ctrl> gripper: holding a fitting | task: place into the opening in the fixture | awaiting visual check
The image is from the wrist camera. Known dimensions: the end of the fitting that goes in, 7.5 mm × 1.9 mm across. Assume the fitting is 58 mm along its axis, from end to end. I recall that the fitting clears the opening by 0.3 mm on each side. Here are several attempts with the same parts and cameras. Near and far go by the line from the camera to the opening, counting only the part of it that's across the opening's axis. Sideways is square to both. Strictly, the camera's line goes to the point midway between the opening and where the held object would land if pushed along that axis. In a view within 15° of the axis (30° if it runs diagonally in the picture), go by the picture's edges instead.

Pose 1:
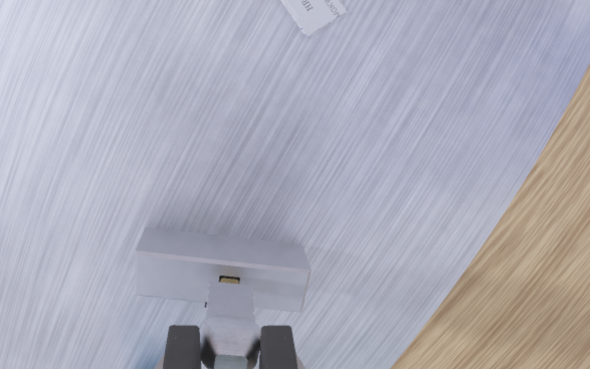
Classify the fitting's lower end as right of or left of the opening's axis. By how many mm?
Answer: 0.0 mm
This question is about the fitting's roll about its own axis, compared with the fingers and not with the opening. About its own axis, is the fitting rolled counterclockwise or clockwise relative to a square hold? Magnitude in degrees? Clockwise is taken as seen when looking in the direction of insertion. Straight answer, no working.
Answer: clockwise, 7°
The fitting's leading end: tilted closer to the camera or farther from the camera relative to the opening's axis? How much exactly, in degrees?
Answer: 0°
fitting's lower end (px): (229, 280)

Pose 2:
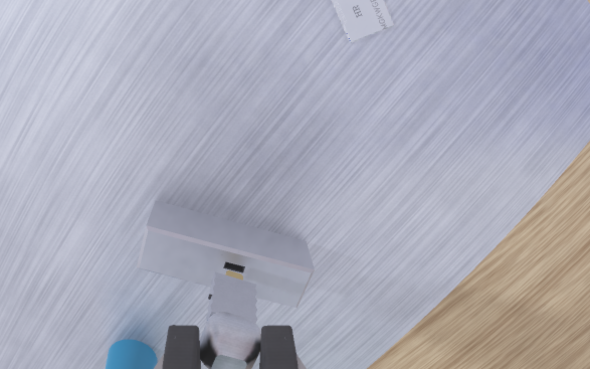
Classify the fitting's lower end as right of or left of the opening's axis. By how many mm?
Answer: 0.0 mm
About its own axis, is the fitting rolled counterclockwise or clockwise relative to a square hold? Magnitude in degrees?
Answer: clockwise, 18°
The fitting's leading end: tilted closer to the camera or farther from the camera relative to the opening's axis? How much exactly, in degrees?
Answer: farther, 1°
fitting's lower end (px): (234, 273)

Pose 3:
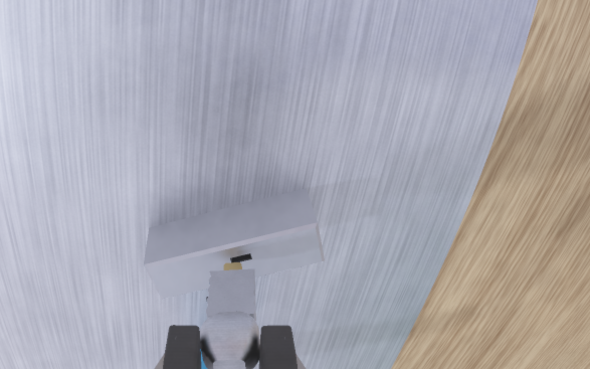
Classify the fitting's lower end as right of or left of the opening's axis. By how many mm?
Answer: left, 3.6 mm
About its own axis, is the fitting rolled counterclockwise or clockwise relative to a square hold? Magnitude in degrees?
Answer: counterclockwise, 5°
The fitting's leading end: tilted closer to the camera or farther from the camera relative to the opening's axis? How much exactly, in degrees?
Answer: farther, 5°
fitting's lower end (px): (233, 264)

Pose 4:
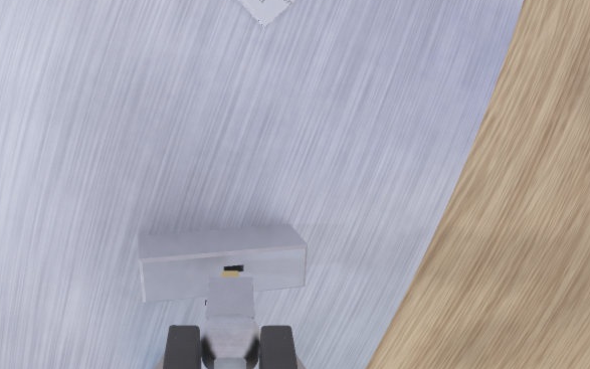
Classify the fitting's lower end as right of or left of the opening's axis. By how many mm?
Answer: left, 1.9 mm
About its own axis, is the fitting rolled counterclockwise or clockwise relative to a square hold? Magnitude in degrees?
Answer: 0°
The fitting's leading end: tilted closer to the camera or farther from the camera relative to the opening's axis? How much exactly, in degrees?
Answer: closer, 1°
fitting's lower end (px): (230, 272)

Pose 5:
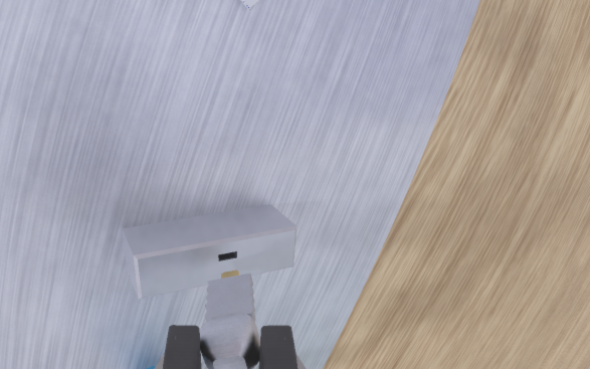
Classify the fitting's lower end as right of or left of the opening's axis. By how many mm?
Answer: left, 3.5 mm
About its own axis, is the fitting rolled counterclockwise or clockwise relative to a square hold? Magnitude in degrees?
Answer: counterclockwise, 13°
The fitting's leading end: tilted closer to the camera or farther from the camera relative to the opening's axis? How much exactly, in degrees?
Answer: farther, 12°
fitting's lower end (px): (230, 272)

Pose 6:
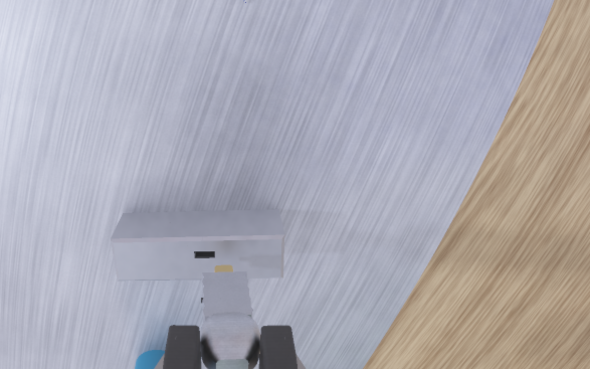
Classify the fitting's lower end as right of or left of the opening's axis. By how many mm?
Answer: right, 8.3 mm
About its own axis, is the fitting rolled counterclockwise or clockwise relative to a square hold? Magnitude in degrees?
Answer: 0°
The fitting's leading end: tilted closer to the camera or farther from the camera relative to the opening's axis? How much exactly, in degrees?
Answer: closer, 3°
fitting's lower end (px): (223, 266)

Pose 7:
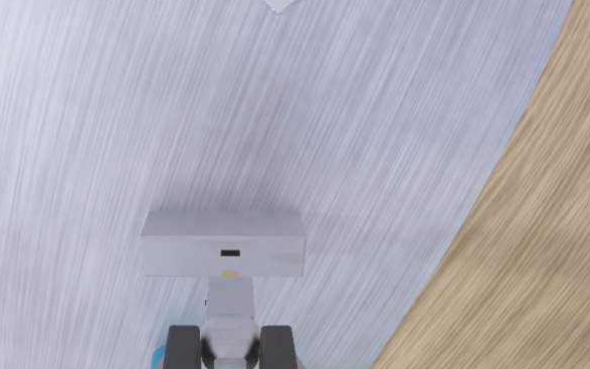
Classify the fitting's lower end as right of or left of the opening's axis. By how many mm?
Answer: 0.0 mm
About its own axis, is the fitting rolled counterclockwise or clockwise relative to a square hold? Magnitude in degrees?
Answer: 0°
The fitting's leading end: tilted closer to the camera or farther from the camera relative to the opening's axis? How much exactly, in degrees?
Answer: 0°
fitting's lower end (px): (230, 272)

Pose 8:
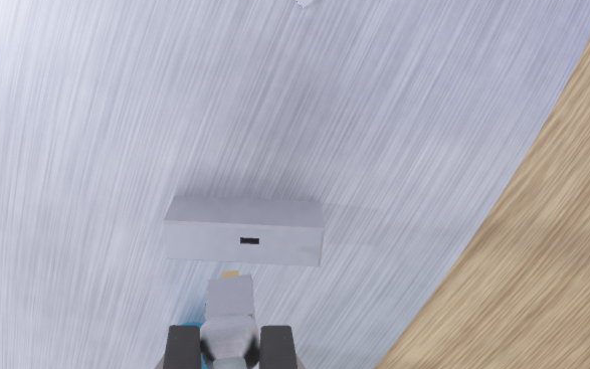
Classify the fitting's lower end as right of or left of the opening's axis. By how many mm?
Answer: left, 6.6 mm
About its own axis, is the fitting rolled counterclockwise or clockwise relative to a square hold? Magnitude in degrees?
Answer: counterclockwise, 10°
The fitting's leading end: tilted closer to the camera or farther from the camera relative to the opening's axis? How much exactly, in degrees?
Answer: farther, 4°
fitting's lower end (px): (230, 272)
